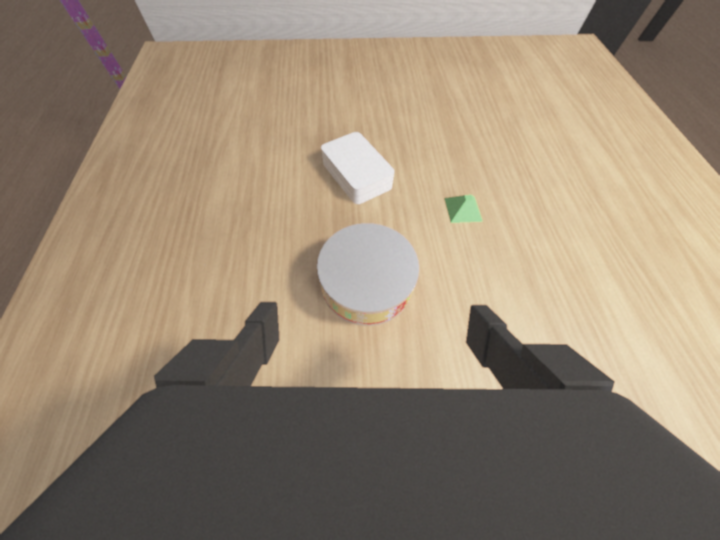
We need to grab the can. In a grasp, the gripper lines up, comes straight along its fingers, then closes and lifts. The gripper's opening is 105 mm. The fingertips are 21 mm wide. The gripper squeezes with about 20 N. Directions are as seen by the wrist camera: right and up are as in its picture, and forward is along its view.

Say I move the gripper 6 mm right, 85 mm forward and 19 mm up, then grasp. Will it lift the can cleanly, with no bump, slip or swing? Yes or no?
Yes

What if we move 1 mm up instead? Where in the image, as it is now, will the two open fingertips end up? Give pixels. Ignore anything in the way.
(278, 320) and (467, 322)

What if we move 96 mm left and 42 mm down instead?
(106, 398) and (296, 400)

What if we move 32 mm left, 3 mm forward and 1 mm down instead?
(222, 322) and (408, 325)

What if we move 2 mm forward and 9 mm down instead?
(280, 336) and (466, 339)
